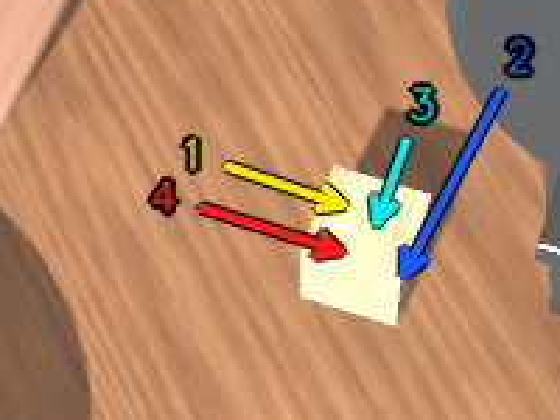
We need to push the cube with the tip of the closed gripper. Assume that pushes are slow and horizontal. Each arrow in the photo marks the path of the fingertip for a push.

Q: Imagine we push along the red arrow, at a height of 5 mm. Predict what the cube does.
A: It slides along with almost no turn.
